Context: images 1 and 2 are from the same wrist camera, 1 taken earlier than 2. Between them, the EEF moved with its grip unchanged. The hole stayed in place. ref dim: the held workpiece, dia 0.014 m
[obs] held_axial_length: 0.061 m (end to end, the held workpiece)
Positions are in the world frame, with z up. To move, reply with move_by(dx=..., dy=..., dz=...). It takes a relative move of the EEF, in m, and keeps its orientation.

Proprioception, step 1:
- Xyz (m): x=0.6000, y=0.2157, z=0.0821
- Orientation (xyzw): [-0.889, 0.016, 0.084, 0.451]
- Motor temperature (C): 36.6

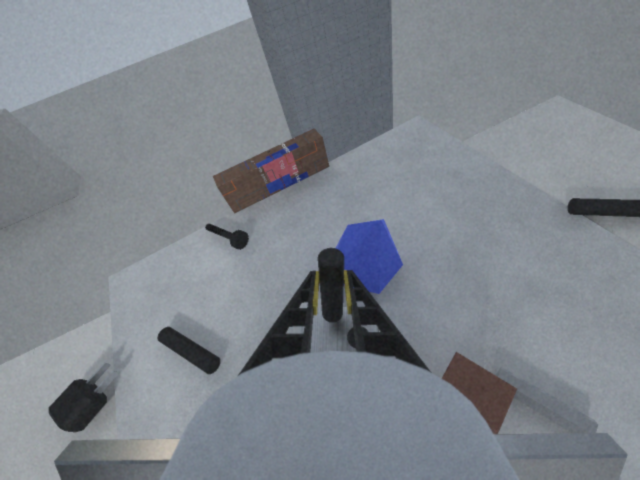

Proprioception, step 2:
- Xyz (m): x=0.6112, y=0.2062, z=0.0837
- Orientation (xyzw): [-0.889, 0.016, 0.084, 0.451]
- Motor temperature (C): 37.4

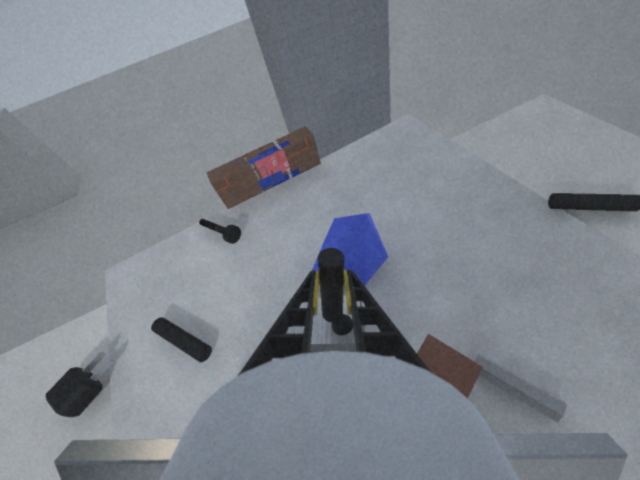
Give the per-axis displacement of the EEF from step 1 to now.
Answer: x=0.0112, y=-0.0095, z=0.0016
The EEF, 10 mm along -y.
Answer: move_by(dx=0.0000, dy=-0.0100, dz=0.0000)
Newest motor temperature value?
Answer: 37.4 C
